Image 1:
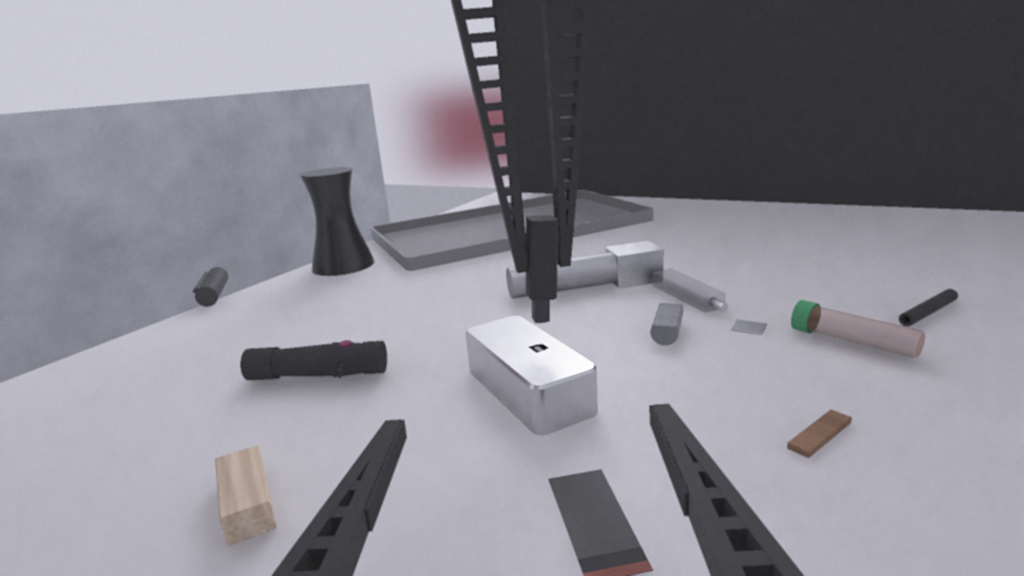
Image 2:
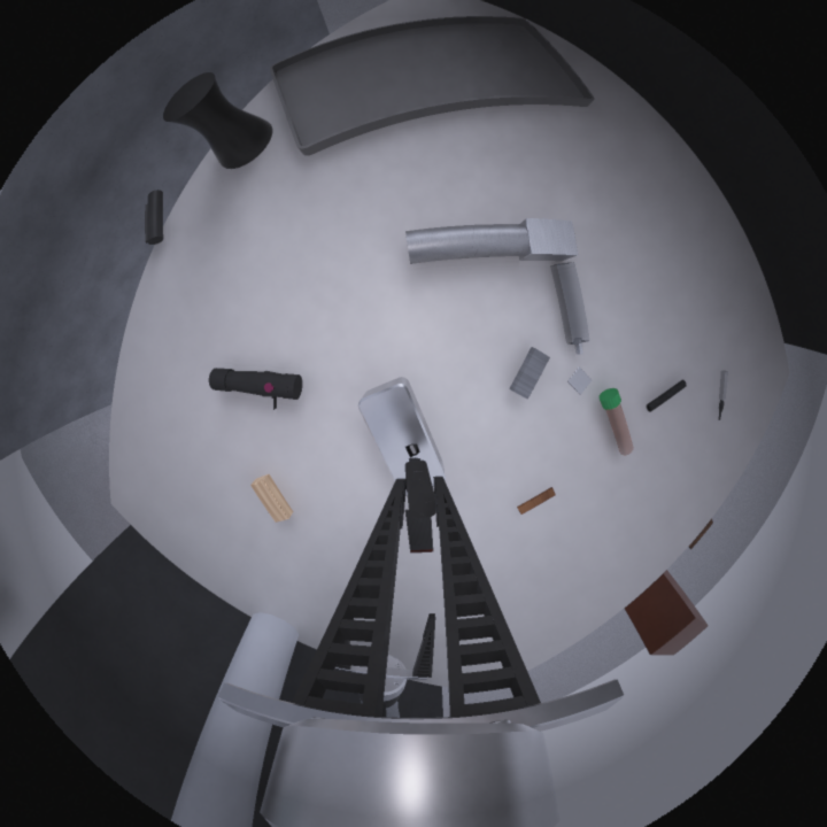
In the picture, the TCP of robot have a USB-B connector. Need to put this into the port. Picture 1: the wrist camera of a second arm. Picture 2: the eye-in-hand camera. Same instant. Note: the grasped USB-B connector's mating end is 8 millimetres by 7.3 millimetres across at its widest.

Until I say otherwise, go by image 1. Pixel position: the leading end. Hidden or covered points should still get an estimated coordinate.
(540, 320)

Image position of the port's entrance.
(539, 347)

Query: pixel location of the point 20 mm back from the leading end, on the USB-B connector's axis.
(541, 279)

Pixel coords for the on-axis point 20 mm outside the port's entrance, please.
(536, 309)

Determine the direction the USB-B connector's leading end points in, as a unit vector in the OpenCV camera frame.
[0.00, 0.96, 0.28]

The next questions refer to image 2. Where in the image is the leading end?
(415, 463)

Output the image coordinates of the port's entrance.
(412, 450)

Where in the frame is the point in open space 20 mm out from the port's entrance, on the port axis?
(412, 464)

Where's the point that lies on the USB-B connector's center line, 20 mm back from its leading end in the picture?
(417, 478)

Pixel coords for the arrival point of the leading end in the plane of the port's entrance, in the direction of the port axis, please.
(415, 452)

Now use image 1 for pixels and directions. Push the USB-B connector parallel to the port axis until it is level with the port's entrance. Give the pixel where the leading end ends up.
(542, 349)

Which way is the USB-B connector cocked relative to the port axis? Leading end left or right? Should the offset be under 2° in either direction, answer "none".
Left

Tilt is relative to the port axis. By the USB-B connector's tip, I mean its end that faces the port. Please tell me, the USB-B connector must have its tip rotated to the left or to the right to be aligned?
To the right.

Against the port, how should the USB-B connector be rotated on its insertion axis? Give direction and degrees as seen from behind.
Anticlockwise 17.8°

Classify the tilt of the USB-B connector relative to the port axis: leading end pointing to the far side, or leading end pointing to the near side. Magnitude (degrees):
3.6° to the near side

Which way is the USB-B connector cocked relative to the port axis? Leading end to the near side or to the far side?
Near side

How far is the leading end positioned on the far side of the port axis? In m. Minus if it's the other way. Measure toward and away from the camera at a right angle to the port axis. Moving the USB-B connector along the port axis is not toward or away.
-0.0018

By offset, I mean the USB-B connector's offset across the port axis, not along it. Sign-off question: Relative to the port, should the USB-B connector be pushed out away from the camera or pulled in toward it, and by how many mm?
Out away from the camera, 1.8 mm

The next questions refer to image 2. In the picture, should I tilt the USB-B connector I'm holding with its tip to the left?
No

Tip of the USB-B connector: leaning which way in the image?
Left
